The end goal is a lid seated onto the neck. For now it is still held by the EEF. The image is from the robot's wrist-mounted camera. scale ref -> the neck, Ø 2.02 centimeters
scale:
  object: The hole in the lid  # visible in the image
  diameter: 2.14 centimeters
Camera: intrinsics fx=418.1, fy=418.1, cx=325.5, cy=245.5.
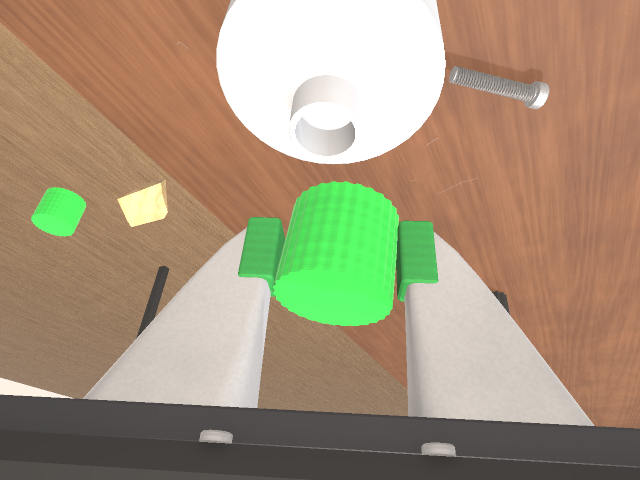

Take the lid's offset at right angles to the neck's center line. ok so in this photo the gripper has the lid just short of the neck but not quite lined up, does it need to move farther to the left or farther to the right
farther to the left
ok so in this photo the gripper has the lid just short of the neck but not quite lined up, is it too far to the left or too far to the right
too far to the right
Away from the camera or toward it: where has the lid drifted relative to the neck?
Away from it
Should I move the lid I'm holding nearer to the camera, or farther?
I should move it nearer.
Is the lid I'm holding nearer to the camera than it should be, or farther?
It's farther than it should be.
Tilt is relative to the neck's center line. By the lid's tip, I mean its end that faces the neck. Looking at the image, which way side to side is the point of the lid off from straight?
Right
